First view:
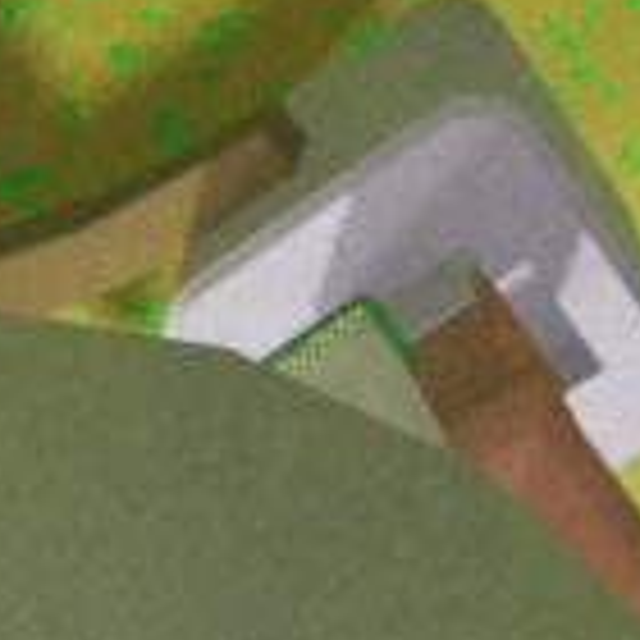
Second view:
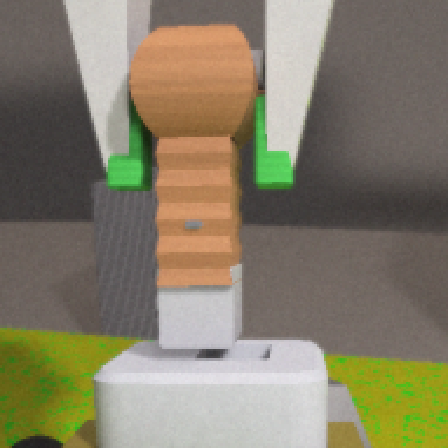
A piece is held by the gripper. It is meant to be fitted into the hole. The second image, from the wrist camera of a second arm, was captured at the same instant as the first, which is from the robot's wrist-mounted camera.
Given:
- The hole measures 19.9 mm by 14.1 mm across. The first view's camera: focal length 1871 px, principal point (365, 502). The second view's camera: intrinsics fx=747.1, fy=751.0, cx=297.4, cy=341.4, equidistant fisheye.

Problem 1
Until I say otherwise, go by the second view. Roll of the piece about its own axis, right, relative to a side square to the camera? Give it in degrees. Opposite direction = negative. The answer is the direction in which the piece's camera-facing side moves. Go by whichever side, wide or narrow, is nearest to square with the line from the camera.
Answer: -8
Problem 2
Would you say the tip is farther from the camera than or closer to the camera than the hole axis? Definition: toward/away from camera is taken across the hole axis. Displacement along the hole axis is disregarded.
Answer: closer
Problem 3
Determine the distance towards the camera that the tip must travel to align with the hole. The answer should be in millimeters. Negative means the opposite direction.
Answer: -2.8
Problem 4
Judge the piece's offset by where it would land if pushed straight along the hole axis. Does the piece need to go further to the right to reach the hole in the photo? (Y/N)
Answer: Y
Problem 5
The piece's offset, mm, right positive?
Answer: -6.4 mm
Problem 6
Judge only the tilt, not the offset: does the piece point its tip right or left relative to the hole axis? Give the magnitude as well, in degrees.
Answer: 0°
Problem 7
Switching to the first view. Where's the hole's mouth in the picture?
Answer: (484, 369)
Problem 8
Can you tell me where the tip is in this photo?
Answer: (422, 351)
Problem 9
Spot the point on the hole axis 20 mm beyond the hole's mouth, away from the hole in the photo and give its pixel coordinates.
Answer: (498, 453)
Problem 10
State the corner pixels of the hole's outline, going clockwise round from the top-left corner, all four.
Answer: (362, 371), (528, 260), (605, 368), (442, 473)
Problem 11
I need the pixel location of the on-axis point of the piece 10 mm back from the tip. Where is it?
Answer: (426, 390)
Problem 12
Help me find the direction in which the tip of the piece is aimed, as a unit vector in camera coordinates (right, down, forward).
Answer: [-0.01, -0.44, 0.90]
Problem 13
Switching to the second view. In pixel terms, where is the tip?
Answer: (203, 341)
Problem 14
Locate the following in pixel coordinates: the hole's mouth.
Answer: (235, 350)
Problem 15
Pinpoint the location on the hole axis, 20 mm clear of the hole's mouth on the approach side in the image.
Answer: (234, 250)
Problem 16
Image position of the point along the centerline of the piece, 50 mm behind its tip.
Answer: (202, 85)
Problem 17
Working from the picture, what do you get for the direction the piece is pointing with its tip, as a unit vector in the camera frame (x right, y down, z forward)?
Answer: [0.00, 0.99, 0.14]
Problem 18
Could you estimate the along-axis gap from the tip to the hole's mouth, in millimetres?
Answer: 2.4 mm
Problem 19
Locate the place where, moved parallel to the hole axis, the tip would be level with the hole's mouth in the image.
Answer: (203, 353)
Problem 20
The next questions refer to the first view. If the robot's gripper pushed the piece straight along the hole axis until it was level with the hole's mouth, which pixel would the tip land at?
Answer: (421, 342)
